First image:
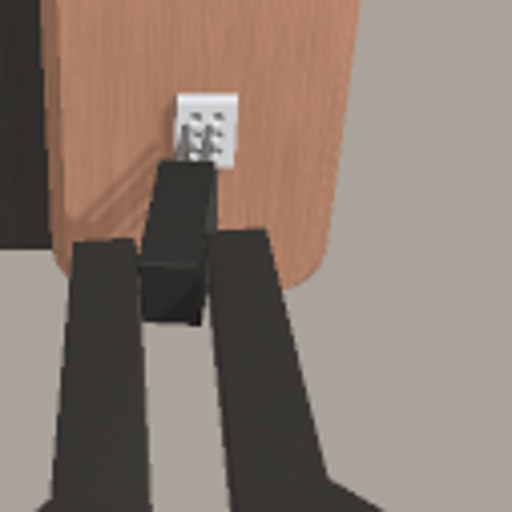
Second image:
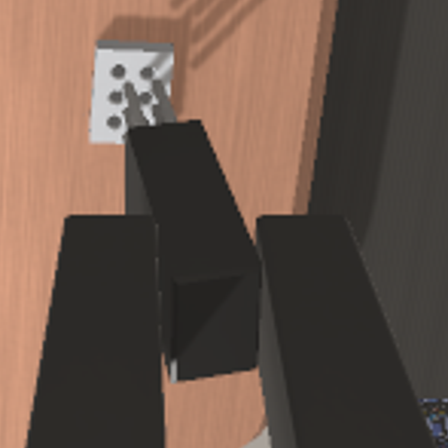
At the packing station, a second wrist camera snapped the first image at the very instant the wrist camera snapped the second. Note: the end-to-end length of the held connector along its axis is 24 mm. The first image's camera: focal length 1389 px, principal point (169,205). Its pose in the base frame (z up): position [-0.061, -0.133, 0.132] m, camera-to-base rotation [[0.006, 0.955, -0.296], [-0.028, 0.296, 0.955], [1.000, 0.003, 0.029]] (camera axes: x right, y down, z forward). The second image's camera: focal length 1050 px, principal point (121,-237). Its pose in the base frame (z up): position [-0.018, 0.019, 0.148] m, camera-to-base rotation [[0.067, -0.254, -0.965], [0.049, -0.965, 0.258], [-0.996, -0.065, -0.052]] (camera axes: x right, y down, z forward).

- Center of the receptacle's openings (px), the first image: (205,135)
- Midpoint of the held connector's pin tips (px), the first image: (198,145)
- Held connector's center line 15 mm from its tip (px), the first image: (181,235)
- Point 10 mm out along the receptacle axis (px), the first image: (209,194)
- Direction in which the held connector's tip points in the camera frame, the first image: [0.14, -0.66, 0.74]
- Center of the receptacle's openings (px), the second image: (131,98)
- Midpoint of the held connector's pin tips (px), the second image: (142,110)
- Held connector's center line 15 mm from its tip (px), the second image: (184,231)
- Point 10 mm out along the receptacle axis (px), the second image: (136,170)
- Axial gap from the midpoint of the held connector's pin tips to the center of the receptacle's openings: 1.8 mm
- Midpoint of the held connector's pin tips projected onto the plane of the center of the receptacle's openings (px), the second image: (141,98)
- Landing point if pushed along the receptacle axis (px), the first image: (198,135)

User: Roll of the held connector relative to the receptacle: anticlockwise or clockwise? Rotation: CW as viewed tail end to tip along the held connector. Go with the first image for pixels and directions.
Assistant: Anticlockwise

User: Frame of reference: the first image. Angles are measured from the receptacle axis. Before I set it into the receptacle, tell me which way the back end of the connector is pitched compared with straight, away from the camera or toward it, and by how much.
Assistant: Toward the camera by 2°

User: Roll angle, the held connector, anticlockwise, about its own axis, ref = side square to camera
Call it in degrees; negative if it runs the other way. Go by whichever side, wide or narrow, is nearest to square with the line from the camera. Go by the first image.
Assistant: 11

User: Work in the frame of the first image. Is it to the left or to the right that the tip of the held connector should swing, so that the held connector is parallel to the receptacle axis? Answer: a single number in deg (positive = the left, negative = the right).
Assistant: 9

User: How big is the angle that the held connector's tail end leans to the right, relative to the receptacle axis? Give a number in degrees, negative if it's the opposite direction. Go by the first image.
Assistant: -9
